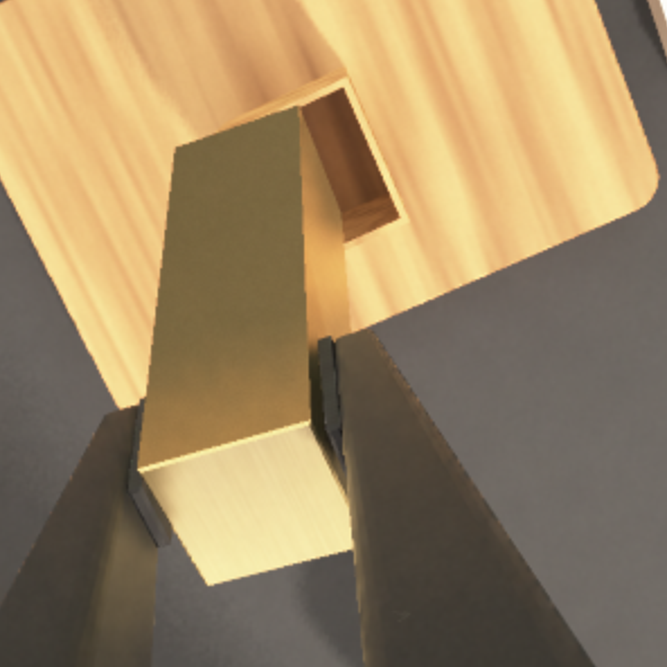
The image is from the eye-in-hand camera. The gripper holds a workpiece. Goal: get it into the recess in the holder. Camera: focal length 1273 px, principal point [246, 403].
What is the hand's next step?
Swing the workpiece's back end 3° to the left and 23° toward the top of the picture, pivoting on its tip. Turn it 5° anticlockwise, as seen from its back end. Move the workpiece 7.7 mm to the right and 2.0 mm toward the bottom of the picture. Then guide it straight in.

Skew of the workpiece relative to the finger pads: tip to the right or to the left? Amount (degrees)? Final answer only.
4° right

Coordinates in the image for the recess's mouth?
[307, 183]

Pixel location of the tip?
[259, 180]

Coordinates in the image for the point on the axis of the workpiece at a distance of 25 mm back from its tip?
[258, 263]

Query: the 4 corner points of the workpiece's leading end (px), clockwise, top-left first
[174, 146], [298, 103], [341, 212], [223, 250]

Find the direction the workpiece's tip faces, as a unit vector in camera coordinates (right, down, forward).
[0.01, -0.64, 0.77]

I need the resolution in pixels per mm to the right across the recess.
5.7

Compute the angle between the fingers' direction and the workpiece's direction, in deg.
8

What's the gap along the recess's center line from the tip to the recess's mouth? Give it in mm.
Unclear from nearly end-on: probably 0 to 21 mm. A side view would help.

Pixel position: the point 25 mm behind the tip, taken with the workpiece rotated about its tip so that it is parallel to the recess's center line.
[250, 202]
